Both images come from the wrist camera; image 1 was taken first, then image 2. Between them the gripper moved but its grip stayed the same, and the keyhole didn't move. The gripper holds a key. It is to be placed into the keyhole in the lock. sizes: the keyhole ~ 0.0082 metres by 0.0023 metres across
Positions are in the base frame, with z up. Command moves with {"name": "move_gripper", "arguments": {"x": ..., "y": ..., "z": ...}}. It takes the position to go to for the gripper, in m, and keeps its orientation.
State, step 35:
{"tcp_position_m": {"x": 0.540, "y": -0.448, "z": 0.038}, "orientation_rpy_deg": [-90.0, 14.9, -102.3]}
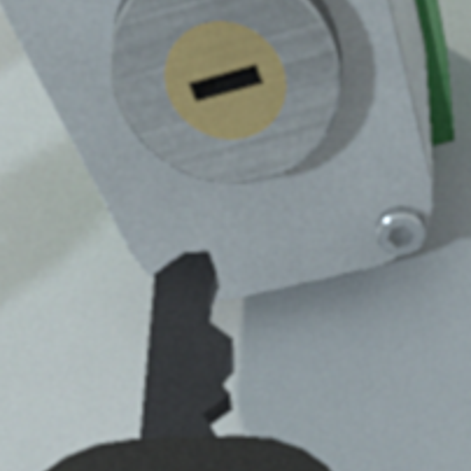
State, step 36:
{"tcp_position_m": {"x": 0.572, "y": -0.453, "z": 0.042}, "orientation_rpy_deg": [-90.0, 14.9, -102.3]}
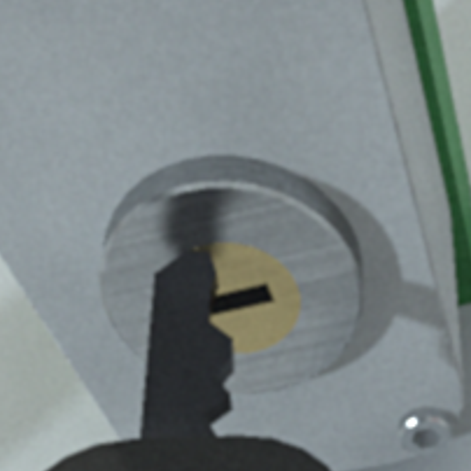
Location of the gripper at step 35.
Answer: {"x": 0.540, "y": -0.448, "z": 0.038}
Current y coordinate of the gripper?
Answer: -0.453
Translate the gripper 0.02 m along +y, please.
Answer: {"name": "move_gripper", "arguments": {"x": 0.572, "y": -0.433, "z": 0.042}}
